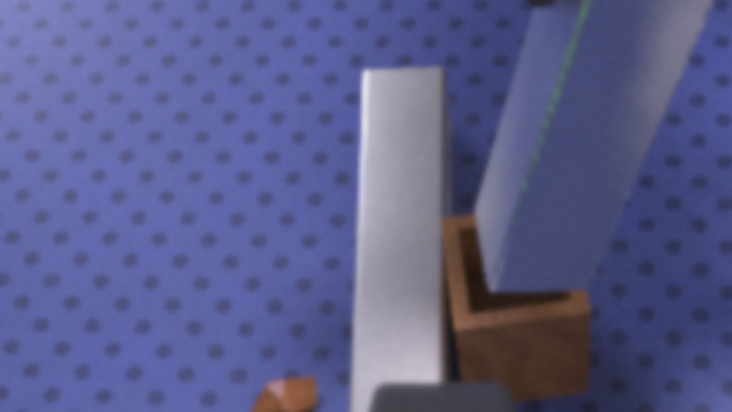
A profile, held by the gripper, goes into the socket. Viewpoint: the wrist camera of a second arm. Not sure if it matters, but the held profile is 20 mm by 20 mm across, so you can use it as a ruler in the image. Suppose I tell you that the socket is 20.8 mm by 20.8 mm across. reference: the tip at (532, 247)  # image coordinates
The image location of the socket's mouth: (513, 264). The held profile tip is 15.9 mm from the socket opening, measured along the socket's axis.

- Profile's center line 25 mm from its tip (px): (561, 165)
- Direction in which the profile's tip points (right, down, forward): [-0.15, 0.47, 0.87]
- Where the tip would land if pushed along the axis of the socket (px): (533, 291)

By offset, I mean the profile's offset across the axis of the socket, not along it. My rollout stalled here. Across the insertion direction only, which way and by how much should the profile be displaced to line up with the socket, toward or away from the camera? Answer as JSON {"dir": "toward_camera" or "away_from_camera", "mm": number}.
{"dir": "away_from_camera", "mm": 6.7}

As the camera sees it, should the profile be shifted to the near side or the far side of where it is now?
the far side

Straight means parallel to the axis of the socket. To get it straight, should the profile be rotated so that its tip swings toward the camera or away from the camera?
Away from the camera

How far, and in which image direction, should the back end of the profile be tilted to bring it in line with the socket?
13° to the left
